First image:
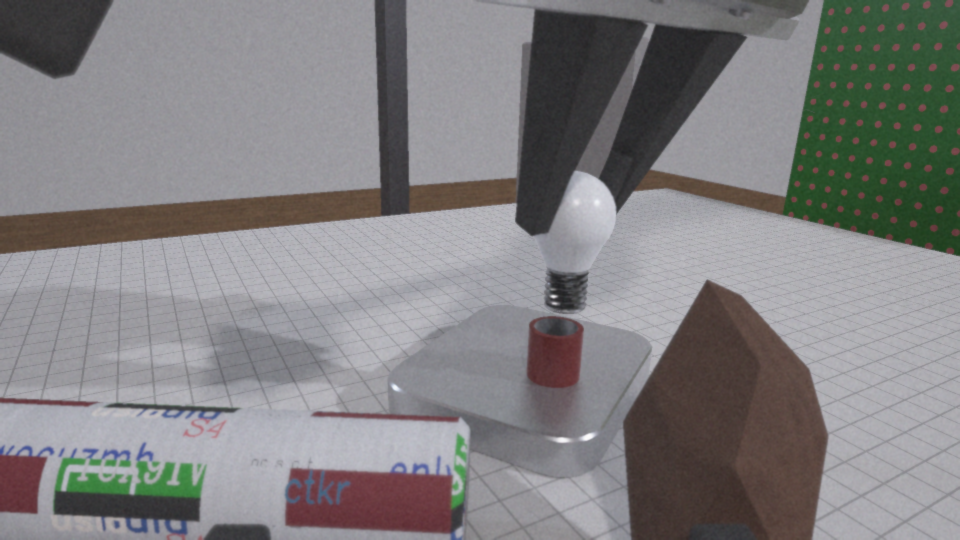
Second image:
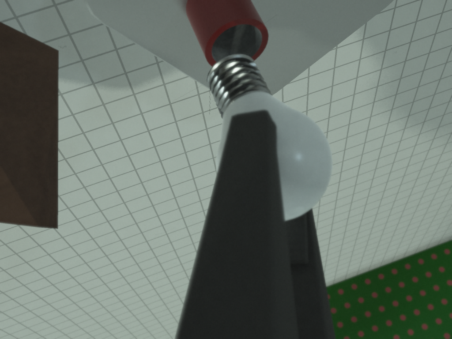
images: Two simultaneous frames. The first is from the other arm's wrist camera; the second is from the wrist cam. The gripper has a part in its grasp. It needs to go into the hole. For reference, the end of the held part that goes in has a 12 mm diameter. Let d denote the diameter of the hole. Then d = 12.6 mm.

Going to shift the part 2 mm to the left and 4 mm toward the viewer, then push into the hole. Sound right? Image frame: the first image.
No. That move goes the wrong way. Shift the part 2 mm to the left and 4 mm away from the viewer. Then push it straight in.
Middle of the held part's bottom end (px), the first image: (564, 306)
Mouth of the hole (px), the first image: (556, 326)
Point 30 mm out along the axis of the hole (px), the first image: (563, 226)
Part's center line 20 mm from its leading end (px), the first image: (569, 237)
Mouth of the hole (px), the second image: (237, 45)
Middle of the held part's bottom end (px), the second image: (230, 72)
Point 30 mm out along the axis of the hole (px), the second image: (285, 143)
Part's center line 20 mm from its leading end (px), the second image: (262, 140)
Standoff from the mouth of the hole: 8 mm
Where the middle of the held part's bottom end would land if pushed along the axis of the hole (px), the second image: (219, 48)
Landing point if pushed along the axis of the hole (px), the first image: (562, 332)
